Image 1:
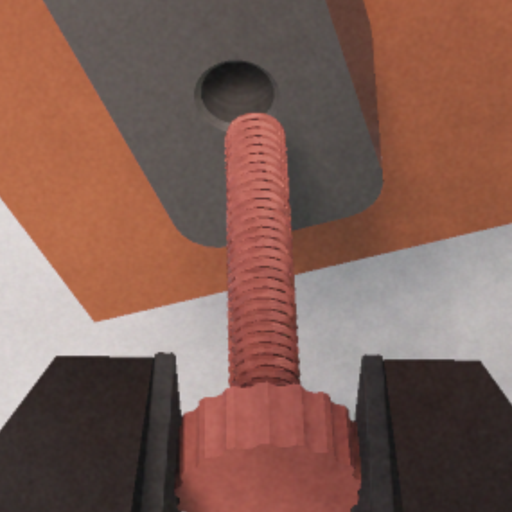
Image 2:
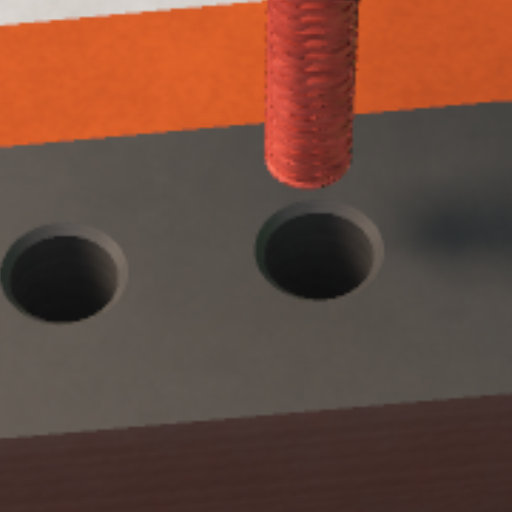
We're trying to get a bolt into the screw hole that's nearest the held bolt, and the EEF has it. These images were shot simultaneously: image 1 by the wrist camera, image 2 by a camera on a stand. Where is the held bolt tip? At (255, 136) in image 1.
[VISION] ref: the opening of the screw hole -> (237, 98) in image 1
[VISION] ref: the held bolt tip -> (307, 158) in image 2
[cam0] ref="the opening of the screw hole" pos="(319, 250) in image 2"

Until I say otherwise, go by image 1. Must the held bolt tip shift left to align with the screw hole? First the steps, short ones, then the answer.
Tip at (255, 136), screw hole at (237, 98)
Gap along the axis ≈ 7.3 mm
Pushed straight in, it lands at (256, 87)
Its miss has a component of 18.8 px right
Scale that way ≈ 9.89 px/mm
Offset = 18.8 / 9.89 = 1.9 mm
Answer: Yes
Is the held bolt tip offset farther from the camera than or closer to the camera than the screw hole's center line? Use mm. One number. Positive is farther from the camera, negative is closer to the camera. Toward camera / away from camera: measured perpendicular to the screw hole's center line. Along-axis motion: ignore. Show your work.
Image 1: tip at (255, 136), screw hole at (237, 98)
Image 2: tip at (307, 158), screw hole at (319, 250)
Let g be the gap along the axis, d the offset away from image 1's camera, and s the offset to the right in image 1
s ≈ 1.9 mm
In image 1 it looks 3.4 mm out along the axis: 0.61 g + 0.79 d - 0.01 s = 3.4
In image 2 it looks 6.2 mm out along the axis: 0.6 g - 0.19 d + 0.77 s = 6.2
Solving: g = 7.4 mm, d = -1.4 mm
Answer: -1.4
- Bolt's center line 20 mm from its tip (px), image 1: (261, 291)
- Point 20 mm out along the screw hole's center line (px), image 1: (232, 240)
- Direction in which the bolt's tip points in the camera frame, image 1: [-0.04, -0.85, 0.53]
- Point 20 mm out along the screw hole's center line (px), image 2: (323, 62)
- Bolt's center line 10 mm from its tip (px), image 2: (311, 58)
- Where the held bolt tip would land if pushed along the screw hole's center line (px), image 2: (306, 224)
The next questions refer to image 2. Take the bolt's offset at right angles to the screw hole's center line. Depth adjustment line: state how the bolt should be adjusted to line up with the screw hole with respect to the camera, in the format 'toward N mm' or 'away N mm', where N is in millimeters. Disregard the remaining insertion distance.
toward 2.2 mm
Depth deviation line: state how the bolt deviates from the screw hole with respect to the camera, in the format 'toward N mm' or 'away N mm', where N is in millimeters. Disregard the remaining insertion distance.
away 2.2 mm
